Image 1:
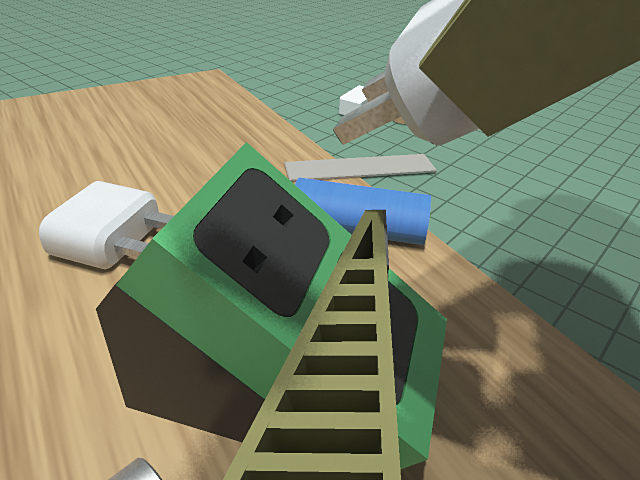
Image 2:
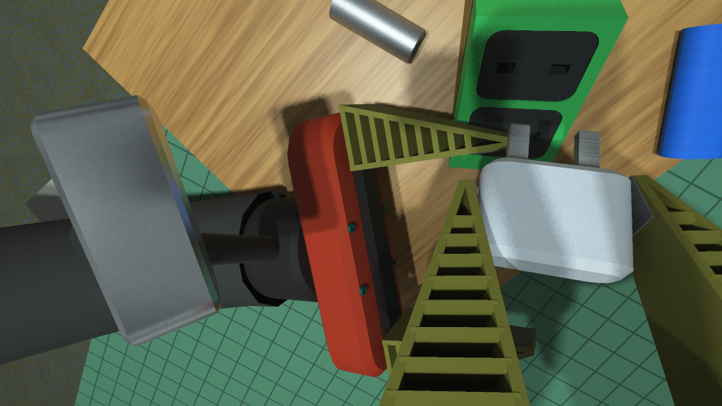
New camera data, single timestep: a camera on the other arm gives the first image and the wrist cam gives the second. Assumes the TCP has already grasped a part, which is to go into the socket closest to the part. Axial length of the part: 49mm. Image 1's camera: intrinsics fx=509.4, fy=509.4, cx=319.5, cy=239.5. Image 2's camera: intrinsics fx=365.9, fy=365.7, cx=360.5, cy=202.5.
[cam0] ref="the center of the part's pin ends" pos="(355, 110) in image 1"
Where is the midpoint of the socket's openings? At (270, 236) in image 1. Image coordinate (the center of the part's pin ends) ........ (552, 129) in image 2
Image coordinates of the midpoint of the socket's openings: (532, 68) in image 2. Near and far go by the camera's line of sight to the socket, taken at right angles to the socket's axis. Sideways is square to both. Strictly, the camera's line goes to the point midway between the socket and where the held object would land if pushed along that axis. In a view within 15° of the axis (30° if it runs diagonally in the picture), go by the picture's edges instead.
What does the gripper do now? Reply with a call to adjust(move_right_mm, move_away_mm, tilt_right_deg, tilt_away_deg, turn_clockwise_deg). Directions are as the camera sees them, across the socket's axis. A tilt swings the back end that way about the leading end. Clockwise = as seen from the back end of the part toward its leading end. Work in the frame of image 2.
adjust(-3.2, 6.4, 10, -13, 0)
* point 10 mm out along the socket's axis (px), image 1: (290, 216)
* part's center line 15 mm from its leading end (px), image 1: (413, 79)
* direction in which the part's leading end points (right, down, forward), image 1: [-0.77, 0.29, 0.57]
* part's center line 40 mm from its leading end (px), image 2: (547, 240)
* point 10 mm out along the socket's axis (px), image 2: (534, 83)
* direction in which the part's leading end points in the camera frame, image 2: [0.20, -0.93, 0.30]
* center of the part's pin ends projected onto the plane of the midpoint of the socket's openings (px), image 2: (538, 53)
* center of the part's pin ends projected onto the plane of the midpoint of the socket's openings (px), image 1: (251, 219)

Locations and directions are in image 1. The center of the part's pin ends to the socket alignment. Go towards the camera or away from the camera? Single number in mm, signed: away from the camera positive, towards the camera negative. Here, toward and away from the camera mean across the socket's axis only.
+0.5
